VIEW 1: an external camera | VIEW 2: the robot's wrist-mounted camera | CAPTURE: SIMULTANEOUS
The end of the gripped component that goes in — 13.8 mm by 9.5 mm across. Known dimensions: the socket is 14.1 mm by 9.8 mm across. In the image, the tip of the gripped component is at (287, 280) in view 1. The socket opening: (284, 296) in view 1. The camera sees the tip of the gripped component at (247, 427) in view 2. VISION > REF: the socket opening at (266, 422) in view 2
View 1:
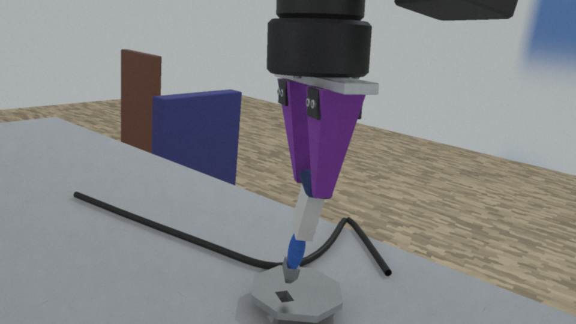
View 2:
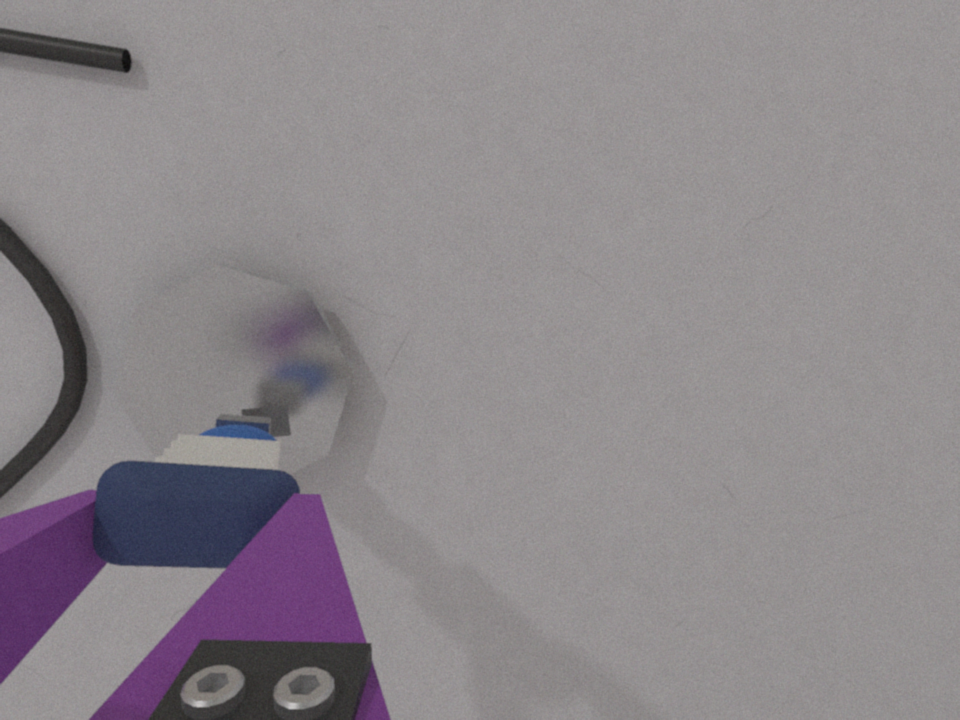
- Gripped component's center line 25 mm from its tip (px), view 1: (295, 253)
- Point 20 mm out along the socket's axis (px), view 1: (287, 272)
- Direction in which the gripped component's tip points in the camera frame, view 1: [-0.23, 0.88, 0.41]
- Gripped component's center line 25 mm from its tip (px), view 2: (237, 445)
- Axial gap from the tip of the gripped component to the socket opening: 11.4 mm
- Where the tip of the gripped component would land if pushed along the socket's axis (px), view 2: (257, 416)
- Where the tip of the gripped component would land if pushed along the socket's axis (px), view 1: (285, 294)

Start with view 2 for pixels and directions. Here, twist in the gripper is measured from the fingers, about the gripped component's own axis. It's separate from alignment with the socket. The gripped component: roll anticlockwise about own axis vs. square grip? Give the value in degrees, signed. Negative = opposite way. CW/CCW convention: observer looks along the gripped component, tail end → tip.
-6.4

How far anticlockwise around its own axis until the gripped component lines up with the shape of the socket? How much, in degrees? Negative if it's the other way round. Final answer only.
12.6

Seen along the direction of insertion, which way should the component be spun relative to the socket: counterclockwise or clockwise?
It should be spun counterclockwise.

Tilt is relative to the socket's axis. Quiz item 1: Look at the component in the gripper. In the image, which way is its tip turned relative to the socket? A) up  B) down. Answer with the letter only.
B

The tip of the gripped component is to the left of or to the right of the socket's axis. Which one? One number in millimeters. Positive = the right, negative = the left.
-2.6

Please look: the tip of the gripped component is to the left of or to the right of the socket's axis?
Left

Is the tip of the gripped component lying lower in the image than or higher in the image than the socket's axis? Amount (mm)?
1.9 mm higher

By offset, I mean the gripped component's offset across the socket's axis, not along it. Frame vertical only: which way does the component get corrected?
Toward the bottom

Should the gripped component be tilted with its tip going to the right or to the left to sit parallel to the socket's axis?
Right

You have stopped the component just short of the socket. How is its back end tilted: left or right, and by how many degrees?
Right, 9.7°

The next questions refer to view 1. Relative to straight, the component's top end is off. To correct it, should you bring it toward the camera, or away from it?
away

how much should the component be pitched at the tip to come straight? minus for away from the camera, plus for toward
+7.4°
